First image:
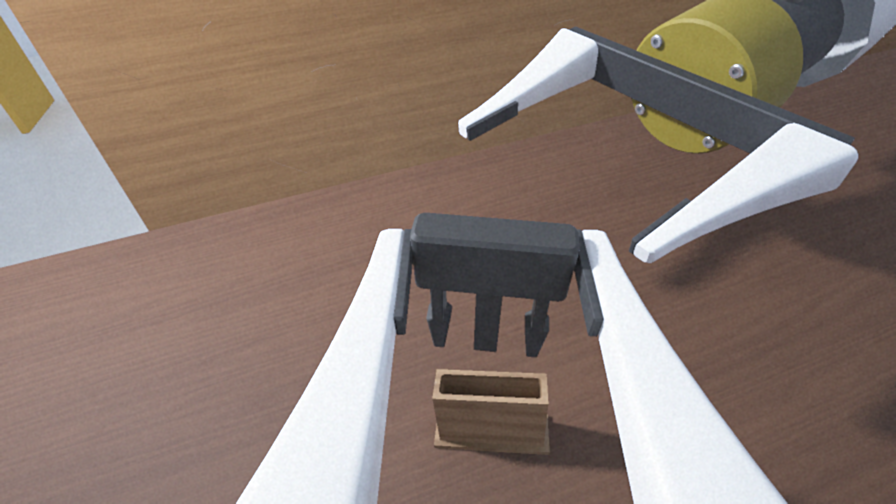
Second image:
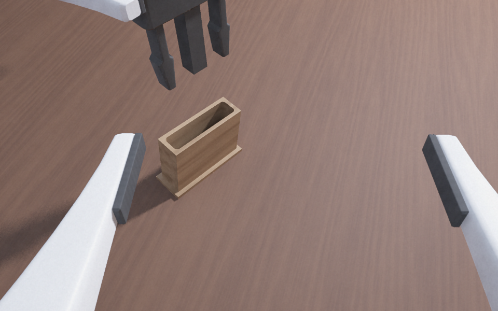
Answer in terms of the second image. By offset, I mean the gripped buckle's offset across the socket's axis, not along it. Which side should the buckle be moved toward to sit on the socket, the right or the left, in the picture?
right
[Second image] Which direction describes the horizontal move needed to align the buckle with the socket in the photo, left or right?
Right
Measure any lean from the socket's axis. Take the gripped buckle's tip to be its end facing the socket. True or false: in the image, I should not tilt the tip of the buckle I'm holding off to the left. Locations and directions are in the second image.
False
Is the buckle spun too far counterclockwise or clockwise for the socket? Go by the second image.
Clockwise
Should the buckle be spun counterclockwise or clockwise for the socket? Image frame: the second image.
Counterclockwise
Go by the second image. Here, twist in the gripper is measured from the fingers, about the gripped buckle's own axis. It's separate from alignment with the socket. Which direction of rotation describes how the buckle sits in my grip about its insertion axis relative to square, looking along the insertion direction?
Clockwise
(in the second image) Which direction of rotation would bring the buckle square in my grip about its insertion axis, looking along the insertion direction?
Counterclockwise
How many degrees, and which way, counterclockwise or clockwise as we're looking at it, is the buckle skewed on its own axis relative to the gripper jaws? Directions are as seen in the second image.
7 degrees clockwise
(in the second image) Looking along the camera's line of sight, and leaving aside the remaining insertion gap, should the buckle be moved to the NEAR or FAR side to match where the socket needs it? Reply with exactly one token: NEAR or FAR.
NEAR
